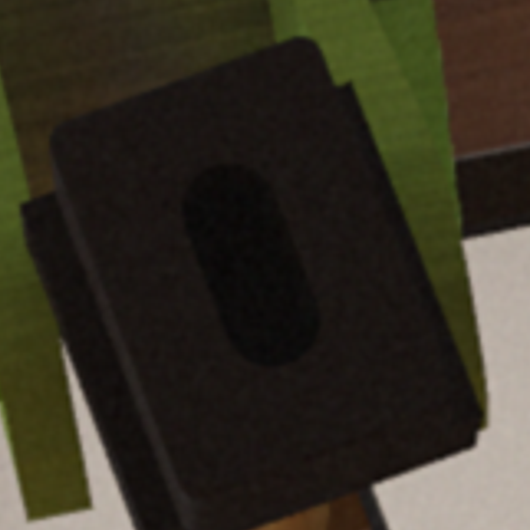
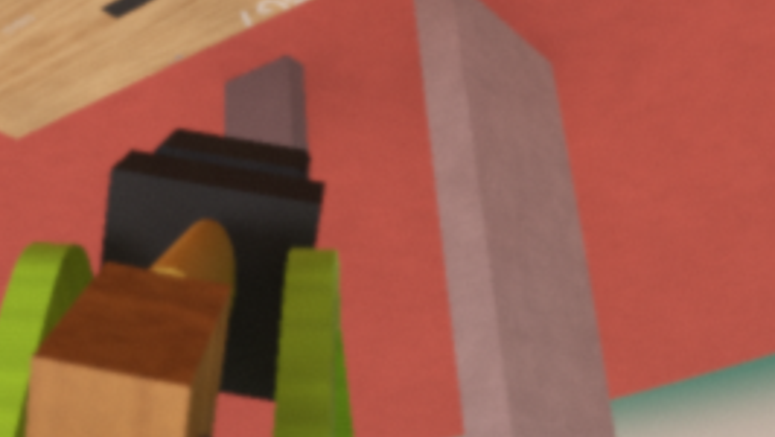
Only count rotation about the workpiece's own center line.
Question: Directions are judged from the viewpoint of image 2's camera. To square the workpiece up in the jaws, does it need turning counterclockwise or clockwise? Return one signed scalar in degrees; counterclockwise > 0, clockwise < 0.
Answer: 9

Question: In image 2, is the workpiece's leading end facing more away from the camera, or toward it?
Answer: Away
